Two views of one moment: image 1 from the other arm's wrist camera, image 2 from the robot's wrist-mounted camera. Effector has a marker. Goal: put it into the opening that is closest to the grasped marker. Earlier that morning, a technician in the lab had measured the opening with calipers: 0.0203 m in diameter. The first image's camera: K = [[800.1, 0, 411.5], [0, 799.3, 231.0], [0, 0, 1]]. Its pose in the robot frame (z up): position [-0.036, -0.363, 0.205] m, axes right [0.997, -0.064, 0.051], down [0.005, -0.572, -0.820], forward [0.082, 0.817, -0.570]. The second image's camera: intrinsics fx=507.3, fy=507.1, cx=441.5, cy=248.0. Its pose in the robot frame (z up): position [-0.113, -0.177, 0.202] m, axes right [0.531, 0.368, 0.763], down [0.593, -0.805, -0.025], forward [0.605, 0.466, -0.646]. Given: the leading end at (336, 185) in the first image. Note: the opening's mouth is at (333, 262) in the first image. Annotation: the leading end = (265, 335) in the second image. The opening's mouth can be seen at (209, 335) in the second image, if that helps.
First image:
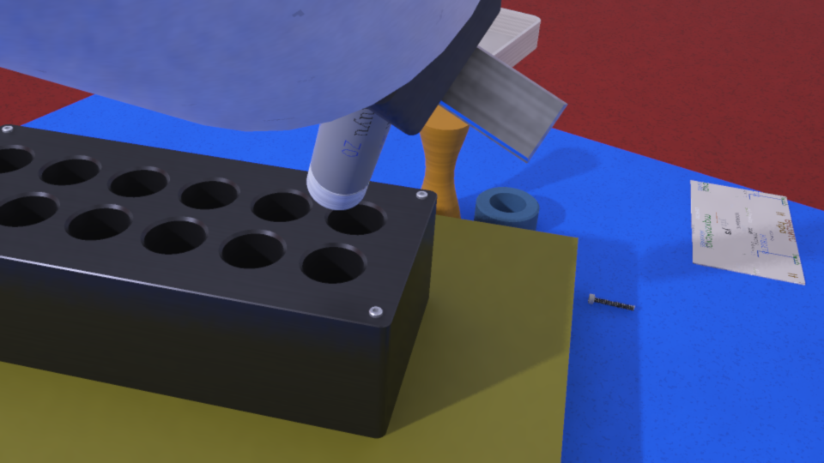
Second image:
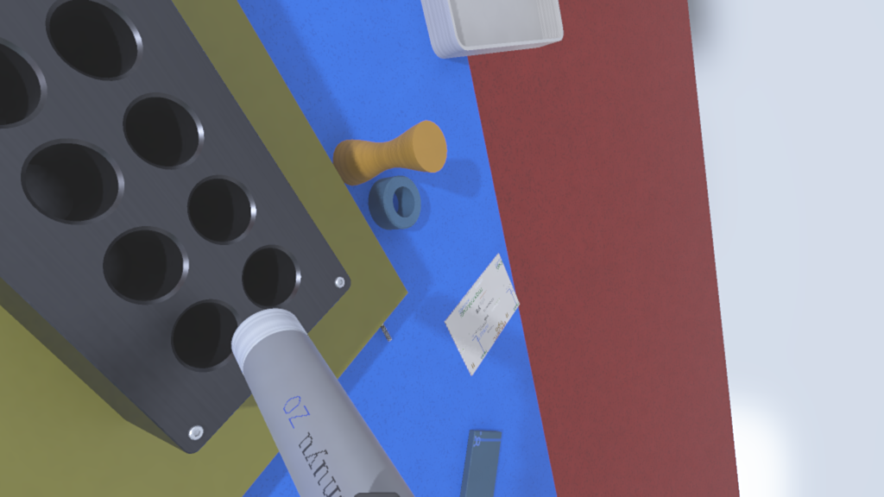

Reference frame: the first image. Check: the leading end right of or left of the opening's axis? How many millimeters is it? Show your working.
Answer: Leading end at (336, 185), opening at (333, 262)
Gap along the axis ≈ 27.8 mm
Pushed straight in, it lands at (336, 256)
Its miss has a component of 3.3 px right
Scale that way ≈ 3.04 px/mm
Offset = 3.3 / 3.04 = 1.1 mm
Answer: Right, 1.1 mm
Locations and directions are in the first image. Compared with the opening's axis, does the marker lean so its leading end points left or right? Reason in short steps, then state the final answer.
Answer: Leading end at (336, 185)
30 mm back along its center line: (352, 133)
If it were straight, that would be at (336, 97)
The difference has a component of 15.7 px right
At about 3.51 px/mm, that's 15.7 / 3.51 = 4.5 mm
Its back end leans asin(4.5 / 30) = 9° that way, so its leading end points left
Answer: Left
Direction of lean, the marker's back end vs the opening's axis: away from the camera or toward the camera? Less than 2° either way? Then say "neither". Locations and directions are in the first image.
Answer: Toward
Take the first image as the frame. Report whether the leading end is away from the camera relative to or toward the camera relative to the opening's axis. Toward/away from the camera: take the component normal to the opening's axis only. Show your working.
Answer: The first image: leading end at (336, 185), opening at (333, 262)
The second image: leading end at (265, 335), opening at (209, 335)
Let g be the gap along the axis, d the offset away from the first image's camera, and s the offset to the right in the first image
s ≈ 1.1 mm
In the first image it looks 24.2 mm out along the axis: 0.8 g + 0.6 d = 24.2
In the second image it looks -2.9 mm across the axis (down is positive): -0.95 d + 0.31 s = -2.9
Solving: g = 27.7 mm, d = 3.4 mm
Answer: Away
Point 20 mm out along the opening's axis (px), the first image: (332, 211)
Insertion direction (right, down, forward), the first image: [-0.05, 0.82, 0.57]
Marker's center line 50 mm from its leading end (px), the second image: (342, 471)
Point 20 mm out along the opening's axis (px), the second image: (241, 341)
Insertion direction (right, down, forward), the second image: [-0.76, 0.02, 0.65]
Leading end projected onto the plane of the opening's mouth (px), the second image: (217, 327)
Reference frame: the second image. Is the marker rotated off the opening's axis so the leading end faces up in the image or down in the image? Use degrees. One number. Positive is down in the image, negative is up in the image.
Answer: -30
